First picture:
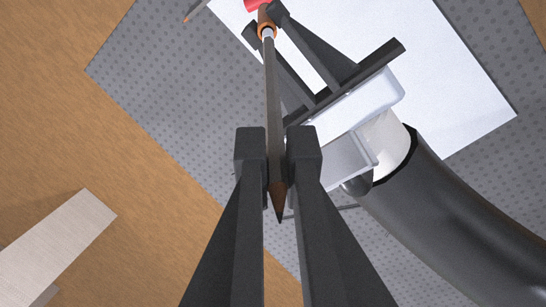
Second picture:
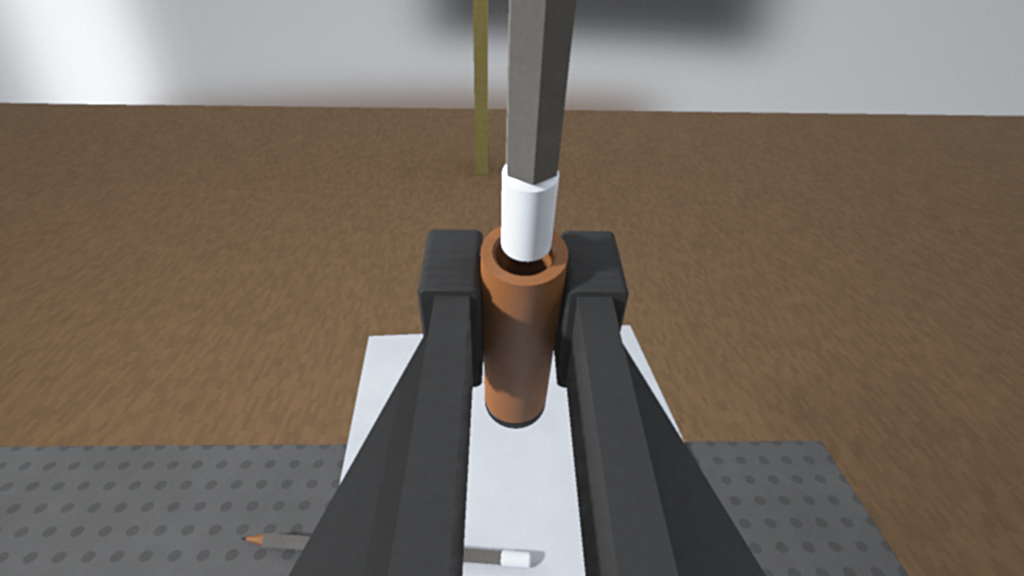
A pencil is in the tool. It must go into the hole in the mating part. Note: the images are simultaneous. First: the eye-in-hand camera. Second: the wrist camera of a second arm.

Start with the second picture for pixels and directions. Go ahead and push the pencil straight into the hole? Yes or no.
Yes. It's lined up and straight, so slide it straight in.

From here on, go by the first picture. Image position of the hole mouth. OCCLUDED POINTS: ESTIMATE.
[267, 32]

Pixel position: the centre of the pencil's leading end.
[267, 33]

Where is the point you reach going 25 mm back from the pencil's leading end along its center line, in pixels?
[268, 48]

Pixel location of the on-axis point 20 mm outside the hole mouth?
[268, 44]

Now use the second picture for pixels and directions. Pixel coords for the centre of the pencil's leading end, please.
[526, 247]

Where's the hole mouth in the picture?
[524, 251]

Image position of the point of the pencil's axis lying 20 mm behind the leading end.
[533, 129]

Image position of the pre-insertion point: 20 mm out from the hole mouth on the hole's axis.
[531, 136]

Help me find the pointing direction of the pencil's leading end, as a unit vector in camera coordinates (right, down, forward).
[-0.02, 0.64, 0.77]

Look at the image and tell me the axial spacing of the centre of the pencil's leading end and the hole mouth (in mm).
1.1

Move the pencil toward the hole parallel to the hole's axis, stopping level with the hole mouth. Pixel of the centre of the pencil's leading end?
[525, 252]

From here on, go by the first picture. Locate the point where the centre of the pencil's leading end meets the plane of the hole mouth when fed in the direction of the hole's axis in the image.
[267, 32]
